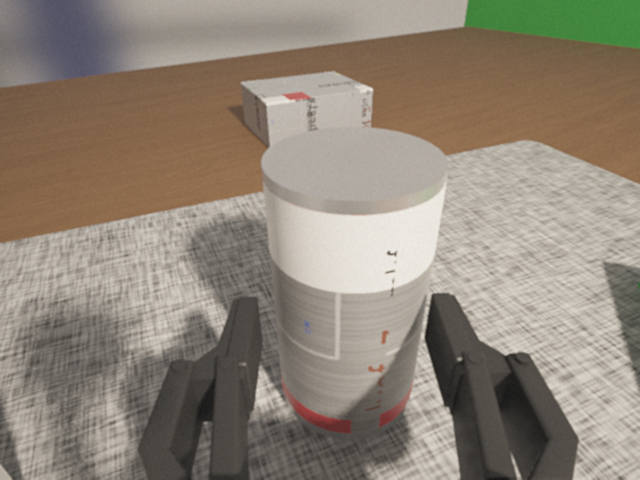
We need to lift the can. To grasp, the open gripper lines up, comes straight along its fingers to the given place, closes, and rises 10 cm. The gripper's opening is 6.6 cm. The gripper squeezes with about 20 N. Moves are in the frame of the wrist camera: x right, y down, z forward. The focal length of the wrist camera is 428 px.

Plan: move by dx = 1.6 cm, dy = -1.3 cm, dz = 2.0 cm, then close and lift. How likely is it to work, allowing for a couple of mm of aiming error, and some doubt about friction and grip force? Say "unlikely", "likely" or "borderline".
unlikely

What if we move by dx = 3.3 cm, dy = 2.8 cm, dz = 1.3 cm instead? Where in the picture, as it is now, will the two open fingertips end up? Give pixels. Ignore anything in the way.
[343, 379] and [497, 376]

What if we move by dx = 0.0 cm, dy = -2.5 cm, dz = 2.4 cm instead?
[268, 253] and [413, 251]
